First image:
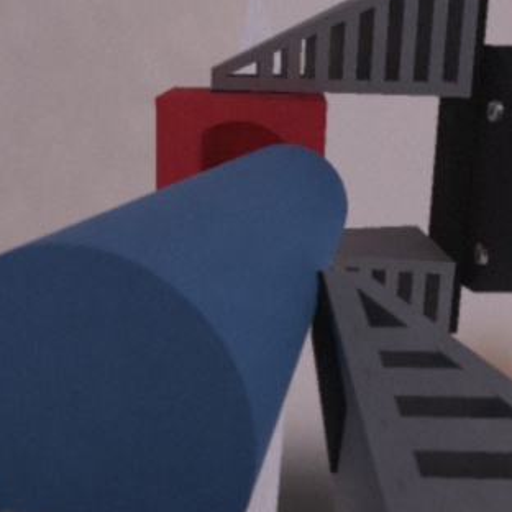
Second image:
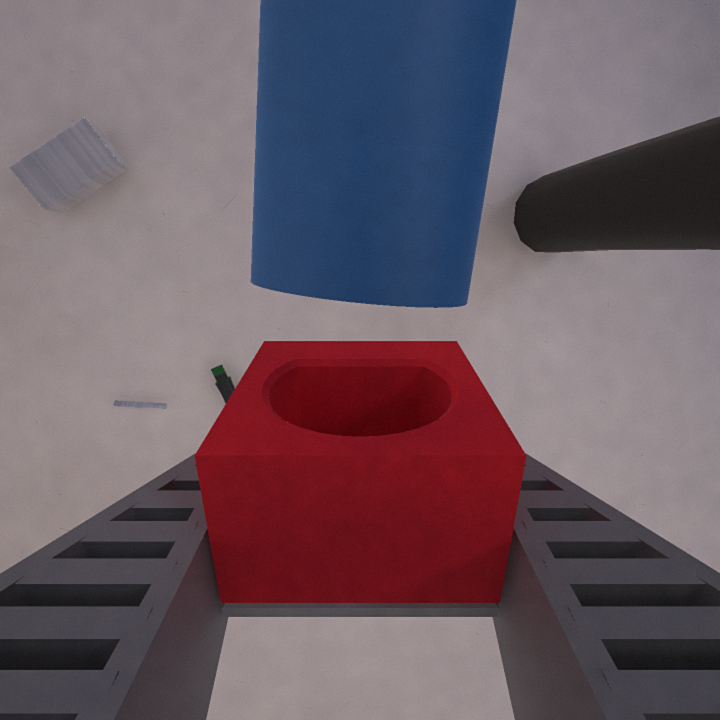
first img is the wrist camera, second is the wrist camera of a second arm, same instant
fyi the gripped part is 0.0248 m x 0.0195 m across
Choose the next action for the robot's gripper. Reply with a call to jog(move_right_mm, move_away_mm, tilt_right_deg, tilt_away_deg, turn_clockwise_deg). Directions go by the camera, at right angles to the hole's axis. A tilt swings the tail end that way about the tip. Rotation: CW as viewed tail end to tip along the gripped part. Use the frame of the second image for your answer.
jog(0.1, 10.7, -6, -8, 16)
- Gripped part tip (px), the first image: [285, 205]
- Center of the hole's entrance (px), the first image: [238, 183]
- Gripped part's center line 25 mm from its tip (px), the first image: [263, 227]
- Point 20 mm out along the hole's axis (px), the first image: [231, 205]
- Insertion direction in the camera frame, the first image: [0.11, -0.20, 0.97]
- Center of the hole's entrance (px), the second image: [360, 383]
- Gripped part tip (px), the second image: [359, 290]
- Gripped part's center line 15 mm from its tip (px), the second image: [373, 151]
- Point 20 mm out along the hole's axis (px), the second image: [360, 252]
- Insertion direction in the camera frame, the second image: [0.00, 0.92, 0.38]
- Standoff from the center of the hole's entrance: 17.3 mm
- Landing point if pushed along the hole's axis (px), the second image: [359, 418]
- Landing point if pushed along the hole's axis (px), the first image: [285, 185]
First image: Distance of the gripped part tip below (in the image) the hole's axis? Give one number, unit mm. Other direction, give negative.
+0.3
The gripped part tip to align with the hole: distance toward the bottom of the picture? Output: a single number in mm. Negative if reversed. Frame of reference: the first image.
-0.3
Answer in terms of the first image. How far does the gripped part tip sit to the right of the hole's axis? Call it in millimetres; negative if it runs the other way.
+10.7
